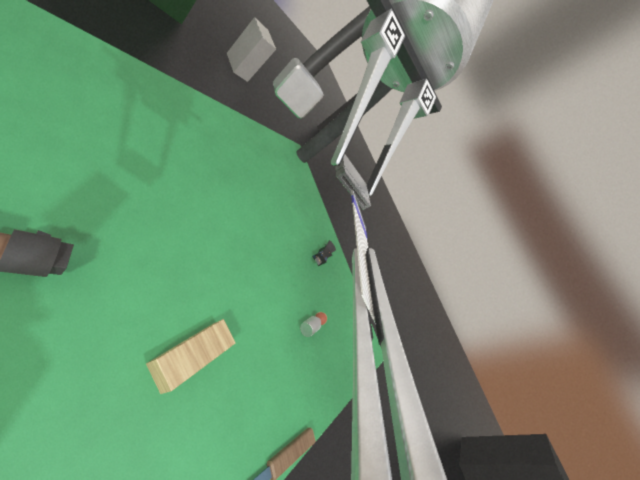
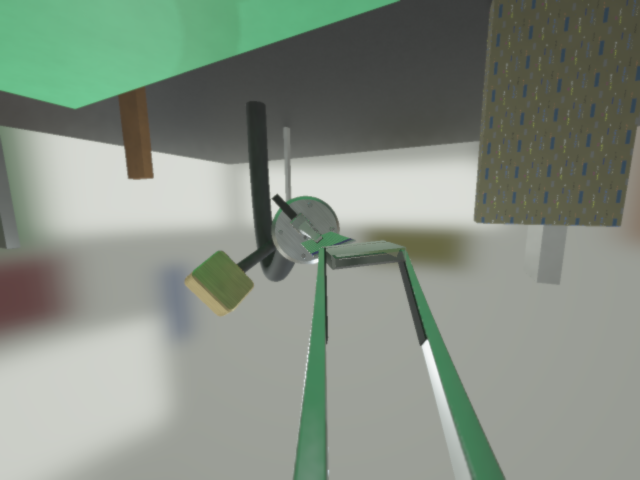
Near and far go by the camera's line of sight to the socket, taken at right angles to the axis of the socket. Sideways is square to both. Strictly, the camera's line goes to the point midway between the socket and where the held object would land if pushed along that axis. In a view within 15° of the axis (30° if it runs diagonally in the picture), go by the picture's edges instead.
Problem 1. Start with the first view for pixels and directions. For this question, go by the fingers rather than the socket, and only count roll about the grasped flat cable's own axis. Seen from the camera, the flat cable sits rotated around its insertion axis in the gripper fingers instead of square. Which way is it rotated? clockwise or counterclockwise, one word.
counterclockwise
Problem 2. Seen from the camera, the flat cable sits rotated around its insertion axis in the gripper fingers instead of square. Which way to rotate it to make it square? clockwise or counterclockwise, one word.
clockwise
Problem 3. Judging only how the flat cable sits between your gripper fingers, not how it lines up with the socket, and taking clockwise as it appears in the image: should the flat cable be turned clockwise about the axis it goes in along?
Yes
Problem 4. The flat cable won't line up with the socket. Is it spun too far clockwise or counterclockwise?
It's spun 15° too far clockwise.
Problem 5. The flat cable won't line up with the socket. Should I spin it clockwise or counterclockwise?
Spin it 15° counterclockwise.
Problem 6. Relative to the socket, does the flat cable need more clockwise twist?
No.
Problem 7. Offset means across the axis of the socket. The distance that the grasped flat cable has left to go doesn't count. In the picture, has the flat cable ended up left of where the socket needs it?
No
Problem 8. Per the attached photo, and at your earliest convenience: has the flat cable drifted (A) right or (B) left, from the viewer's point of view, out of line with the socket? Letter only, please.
A
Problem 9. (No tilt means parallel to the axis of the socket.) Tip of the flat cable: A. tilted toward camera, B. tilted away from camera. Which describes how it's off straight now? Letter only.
B
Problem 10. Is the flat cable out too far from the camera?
No
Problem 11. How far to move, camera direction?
4.8 mm away from the camera.
